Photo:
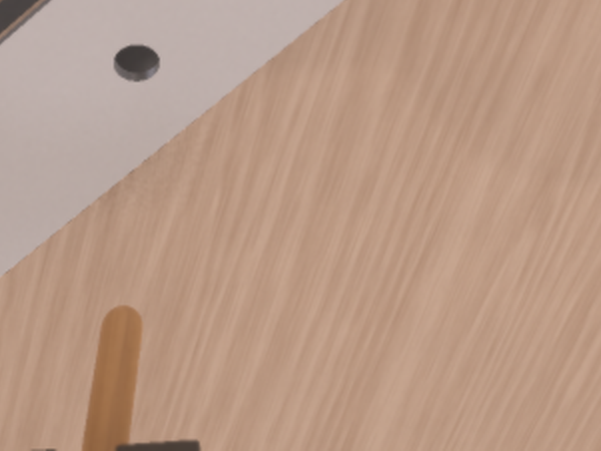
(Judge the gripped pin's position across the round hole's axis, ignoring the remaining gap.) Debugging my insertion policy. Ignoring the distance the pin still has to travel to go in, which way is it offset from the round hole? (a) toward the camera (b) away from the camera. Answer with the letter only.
b
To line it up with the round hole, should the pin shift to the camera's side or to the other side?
the camera's side
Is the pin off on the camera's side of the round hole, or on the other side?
the other side
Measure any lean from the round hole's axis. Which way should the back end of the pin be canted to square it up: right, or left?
It should be canted right.
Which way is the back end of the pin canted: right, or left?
It's canted left.
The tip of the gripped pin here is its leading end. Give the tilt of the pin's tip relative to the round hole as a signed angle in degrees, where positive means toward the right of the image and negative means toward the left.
+3°
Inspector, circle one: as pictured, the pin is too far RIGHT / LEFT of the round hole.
Right
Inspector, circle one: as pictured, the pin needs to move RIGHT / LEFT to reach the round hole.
Left
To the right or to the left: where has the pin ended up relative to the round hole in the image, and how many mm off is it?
To the right, 0.7 mm
